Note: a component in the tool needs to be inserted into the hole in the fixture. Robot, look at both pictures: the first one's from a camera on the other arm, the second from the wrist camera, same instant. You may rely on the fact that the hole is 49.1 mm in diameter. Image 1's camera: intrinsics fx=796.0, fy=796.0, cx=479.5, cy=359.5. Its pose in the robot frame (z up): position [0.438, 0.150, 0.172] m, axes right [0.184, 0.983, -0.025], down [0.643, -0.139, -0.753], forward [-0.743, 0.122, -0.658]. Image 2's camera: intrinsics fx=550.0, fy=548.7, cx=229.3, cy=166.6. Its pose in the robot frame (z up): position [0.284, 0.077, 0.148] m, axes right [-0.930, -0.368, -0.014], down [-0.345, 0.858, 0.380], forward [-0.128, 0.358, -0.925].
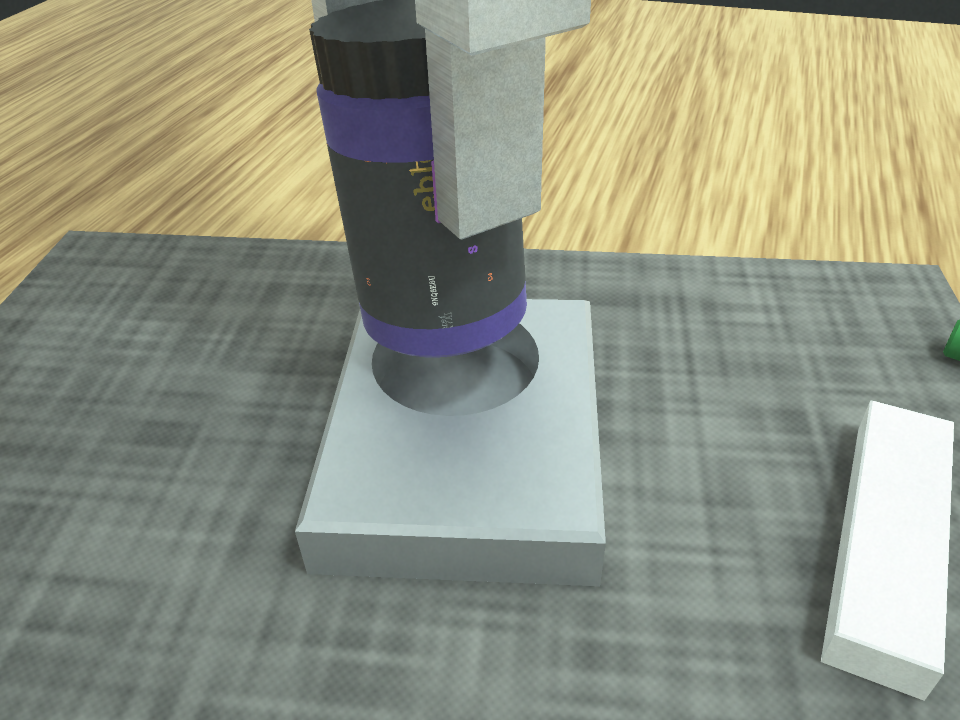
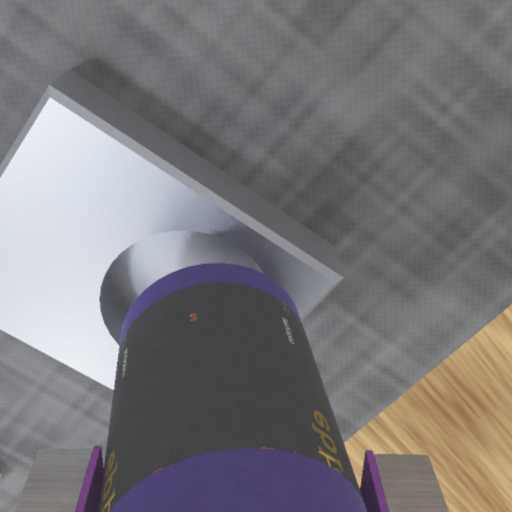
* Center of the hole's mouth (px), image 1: (455, 356)
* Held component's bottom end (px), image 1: (445, 313)
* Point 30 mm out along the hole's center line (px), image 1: (450, 272)
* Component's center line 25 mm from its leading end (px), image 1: (435, 236)
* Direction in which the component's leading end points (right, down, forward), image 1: [0.08, 0.81, 0.58]
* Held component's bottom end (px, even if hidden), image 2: (211, 335)
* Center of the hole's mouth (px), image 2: (186, 306)
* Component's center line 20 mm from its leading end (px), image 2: (217, 392)
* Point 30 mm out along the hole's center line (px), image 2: (174, 385)
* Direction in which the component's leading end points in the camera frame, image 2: [-0.10, -0.38, 0.92]
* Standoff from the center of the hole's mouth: 10.1 mm
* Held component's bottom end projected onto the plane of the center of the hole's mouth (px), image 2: (213, 311)
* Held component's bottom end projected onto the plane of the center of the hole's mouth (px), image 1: (447, 340)

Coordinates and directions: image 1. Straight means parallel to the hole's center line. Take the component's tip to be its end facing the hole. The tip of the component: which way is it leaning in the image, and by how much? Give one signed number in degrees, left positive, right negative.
-3°

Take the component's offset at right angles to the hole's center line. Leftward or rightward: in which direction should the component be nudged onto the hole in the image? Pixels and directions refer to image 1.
Rightward

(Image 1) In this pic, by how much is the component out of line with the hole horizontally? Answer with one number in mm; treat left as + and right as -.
+2.1 mm

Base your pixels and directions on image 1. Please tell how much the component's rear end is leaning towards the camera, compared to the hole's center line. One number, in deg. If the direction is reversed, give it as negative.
-6

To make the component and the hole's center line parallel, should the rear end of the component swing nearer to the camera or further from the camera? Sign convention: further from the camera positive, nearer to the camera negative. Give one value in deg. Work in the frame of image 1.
-6

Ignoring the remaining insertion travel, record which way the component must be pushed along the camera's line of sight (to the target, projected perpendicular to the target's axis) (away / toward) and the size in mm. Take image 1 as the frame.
Toward, 7.6 mm

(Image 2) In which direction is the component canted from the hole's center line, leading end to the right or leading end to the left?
Left

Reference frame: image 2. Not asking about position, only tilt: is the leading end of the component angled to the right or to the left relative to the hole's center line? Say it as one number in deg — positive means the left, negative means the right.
7
